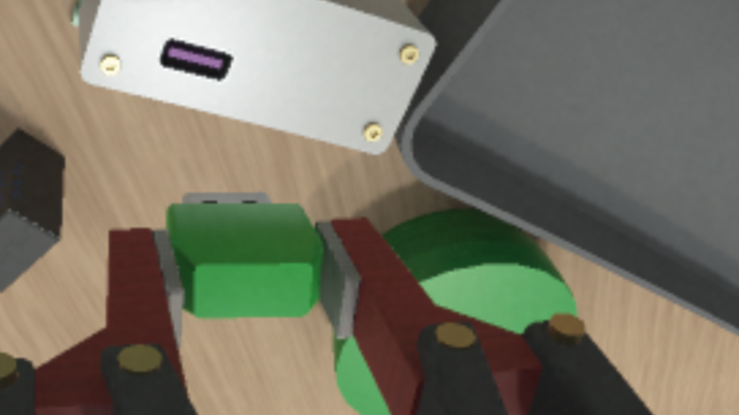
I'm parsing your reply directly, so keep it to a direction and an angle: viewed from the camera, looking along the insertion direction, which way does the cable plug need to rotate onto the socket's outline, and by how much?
clockwise 16°
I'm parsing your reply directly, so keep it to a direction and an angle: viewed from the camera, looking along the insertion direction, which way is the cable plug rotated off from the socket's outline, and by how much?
counterclockwise 16°
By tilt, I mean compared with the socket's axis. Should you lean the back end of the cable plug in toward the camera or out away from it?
away
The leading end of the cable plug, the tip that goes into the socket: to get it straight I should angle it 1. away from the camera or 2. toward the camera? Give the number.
2
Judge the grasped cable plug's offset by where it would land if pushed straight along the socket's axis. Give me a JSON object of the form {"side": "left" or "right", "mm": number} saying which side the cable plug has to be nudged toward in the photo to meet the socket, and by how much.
{"side": "right", "mm": 2.4}
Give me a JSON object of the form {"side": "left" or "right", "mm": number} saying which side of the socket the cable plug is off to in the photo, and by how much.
{"side": "left", "mm": 2.4}
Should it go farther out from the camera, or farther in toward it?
Farther in toward the camera, 3.7 mm.
